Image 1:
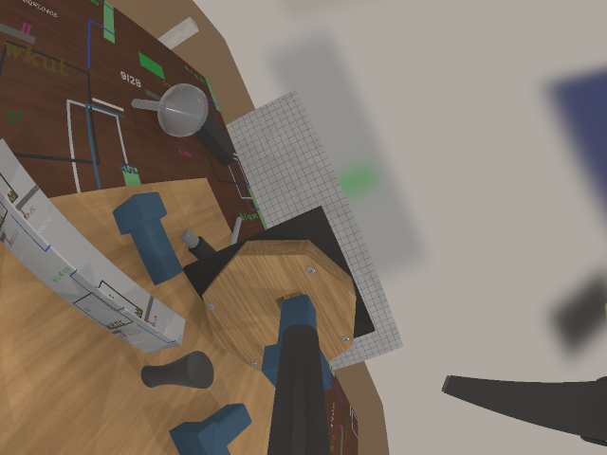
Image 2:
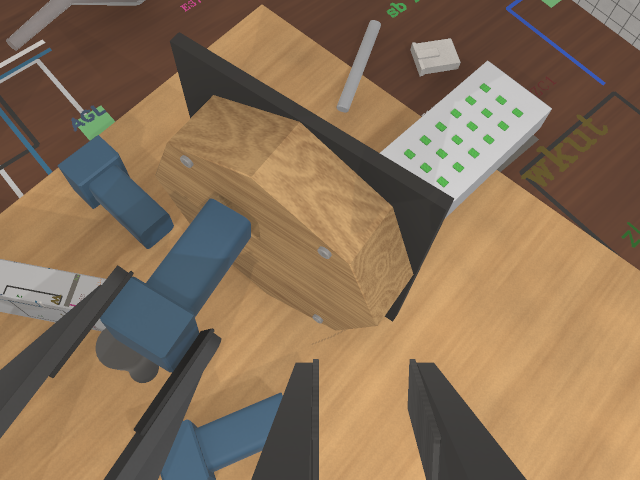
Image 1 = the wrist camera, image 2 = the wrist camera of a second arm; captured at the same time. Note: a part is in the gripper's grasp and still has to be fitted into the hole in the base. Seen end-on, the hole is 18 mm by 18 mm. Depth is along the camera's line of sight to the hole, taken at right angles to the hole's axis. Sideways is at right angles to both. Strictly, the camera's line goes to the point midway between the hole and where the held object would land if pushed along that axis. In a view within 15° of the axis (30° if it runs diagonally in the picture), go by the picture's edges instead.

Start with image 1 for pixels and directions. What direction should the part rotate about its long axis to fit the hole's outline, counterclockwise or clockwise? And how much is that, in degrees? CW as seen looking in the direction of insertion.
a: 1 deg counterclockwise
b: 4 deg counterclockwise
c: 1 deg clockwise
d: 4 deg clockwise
b
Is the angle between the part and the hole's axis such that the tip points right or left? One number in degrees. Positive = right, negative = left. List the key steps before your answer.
Tip at [299, 307]
10 mm back along its center line: [298, 318]
If it were straight, that would be at [297, 317]
The difference has a component of 1.1 px right
At about 1.74 px/mm, that's 1.1 / 1.74 = 0.6 mm
Its rear end leans asin(0.6 / 10) = 3° that way, so its tip points left
So: -3
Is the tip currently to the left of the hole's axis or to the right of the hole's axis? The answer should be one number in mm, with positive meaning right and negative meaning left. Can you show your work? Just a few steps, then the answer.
Tip at [299, 307], hole at [293, 307]
Gap along the axis ≈ 3.7 mm
Pushed straight in, it lands at [299, 304]
Its miss has a component of 5.9 px right
Scale that way ≈ 1.61 px/mm
Offset = 5.9 / 1.61 = 3.7 mm
So: 3.7
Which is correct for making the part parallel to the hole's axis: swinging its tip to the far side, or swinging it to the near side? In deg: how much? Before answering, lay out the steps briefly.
If it were straight, the part would be seen about 35° from end-on
It's seen about 40° from end-on
Its rear end leans 40 - 35 = 5° to the far side, so its tip points to the near side
So: 5 deg to the far side
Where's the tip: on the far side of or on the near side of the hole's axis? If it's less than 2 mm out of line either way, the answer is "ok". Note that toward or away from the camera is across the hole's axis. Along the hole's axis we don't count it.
near side
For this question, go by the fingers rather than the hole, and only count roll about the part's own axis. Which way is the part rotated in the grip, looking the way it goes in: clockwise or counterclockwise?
counterclockwise
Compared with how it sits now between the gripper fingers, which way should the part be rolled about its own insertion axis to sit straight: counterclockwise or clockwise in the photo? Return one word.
clockwise
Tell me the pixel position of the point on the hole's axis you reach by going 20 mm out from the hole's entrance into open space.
[289, 327]
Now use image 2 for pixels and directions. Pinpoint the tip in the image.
[230, 218]
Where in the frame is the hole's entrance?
[238, 217]
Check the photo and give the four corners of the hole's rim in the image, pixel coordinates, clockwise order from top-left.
[216, 193], [256, 219], [259, 240], [222, 215]
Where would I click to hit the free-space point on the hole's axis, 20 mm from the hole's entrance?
[203, 258]
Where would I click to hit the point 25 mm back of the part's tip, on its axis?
[190, 274]
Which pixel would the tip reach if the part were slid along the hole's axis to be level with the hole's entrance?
[236, 211]
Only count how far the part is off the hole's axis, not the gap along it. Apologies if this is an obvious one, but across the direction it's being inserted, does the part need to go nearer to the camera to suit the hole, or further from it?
further
